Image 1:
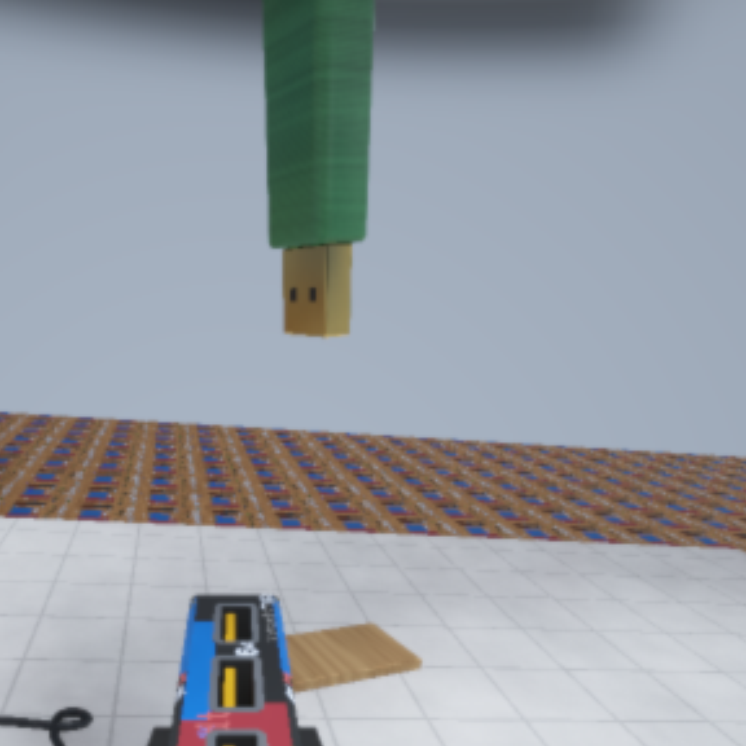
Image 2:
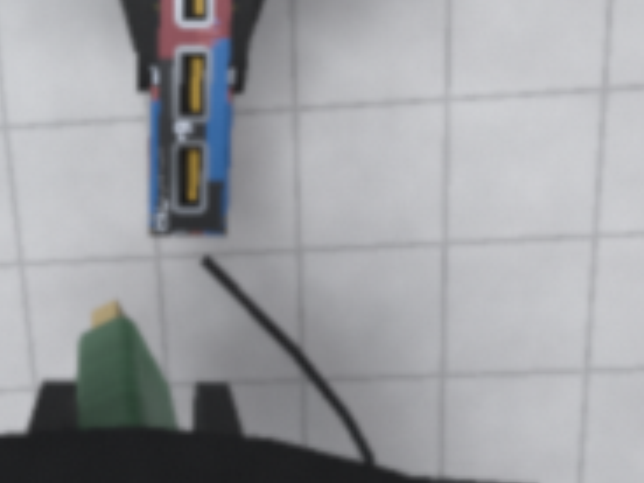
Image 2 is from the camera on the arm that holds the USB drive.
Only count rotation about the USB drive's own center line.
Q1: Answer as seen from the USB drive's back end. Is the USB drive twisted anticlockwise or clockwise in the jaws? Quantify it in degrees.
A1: 27.5° anticlockwise
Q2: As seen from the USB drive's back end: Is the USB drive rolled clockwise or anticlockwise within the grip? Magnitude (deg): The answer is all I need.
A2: 27.5° anticlockwise
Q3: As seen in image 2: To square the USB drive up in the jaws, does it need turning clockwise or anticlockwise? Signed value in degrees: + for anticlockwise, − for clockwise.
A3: -27.5
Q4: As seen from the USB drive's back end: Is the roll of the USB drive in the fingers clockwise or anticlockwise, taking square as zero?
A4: anticlockwise
